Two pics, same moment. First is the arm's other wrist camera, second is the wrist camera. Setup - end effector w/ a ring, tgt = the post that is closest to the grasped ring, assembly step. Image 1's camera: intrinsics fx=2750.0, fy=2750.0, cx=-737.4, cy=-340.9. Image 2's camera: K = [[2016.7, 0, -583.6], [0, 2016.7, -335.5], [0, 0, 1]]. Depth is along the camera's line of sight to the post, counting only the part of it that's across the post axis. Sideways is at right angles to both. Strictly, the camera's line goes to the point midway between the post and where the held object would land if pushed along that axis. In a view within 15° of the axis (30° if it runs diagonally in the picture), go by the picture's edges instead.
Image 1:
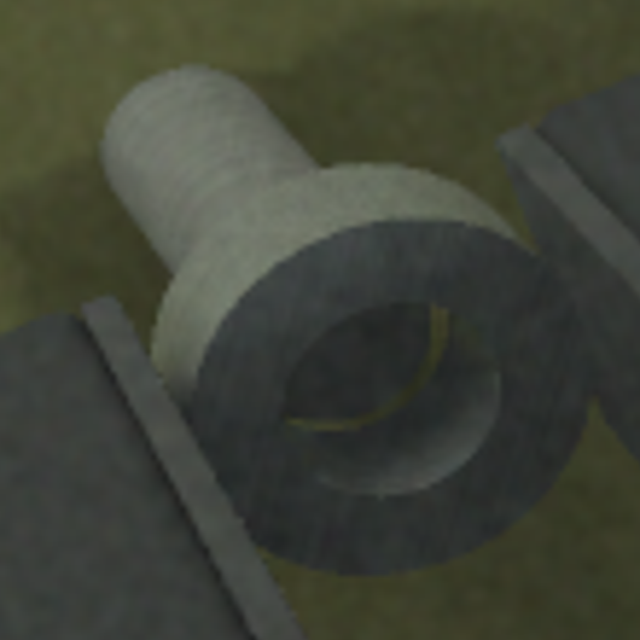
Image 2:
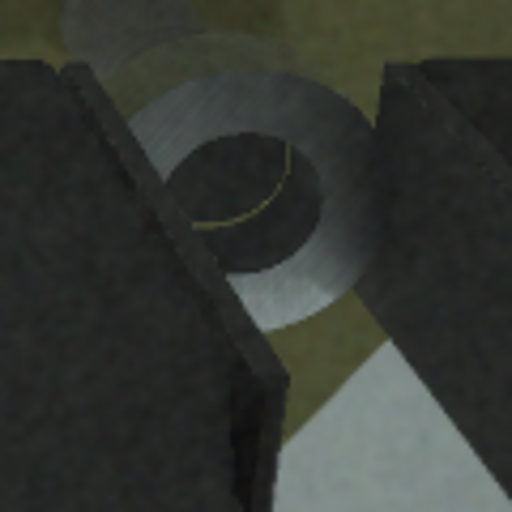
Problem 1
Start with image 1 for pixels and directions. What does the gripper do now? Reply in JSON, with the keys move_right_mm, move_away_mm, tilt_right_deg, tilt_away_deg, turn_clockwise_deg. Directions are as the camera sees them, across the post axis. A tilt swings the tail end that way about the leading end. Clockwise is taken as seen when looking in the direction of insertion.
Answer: {"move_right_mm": -0.2, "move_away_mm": -0.1, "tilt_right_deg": 0, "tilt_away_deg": 0, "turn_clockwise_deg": 0}
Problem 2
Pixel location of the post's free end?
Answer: x=335, y=336
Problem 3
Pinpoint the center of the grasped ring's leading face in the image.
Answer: x=342, y=337
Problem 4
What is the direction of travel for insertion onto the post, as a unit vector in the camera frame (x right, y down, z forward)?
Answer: [-0.03, -0.28, 0.96]
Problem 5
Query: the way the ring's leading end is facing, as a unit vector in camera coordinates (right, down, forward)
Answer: [-0.03, -0.28, 0.96]
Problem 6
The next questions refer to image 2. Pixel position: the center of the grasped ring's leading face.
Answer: x=211, y=159
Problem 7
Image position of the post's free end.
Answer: x=215, y=159
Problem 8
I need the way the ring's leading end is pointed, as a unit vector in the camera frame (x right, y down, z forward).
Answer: [0.05, -0.27, 0.96]
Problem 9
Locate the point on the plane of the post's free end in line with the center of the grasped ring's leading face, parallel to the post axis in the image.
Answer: x=210, y=158
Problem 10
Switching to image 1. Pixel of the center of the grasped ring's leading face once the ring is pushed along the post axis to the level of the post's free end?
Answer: x=341, y=335
